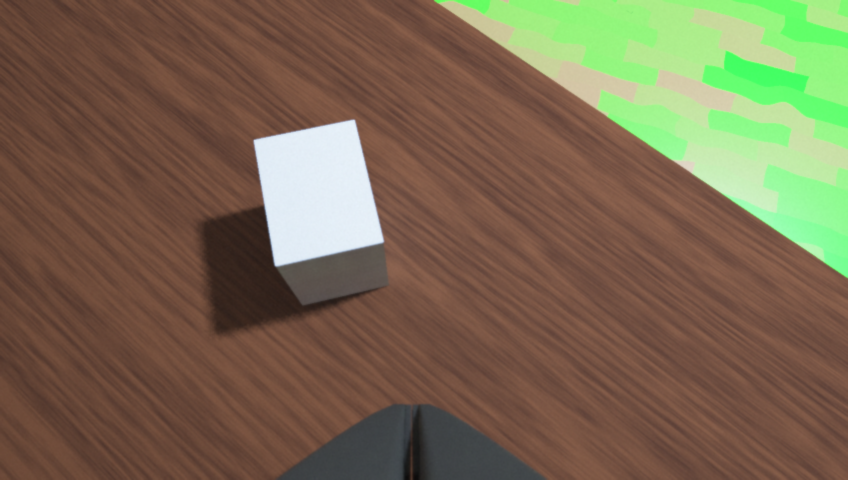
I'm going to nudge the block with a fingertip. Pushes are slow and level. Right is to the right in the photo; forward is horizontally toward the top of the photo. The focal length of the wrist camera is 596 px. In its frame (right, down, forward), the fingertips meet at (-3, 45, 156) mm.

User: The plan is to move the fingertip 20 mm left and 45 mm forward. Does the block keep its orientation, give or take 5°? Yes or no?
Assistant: Yes

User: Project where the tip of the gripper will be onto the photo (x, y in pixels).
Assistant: (341, 250)

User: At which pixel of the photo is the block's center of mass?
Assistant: (326, 218)

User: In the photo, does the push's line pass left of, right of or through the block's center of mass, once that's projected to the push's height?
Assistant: Through it
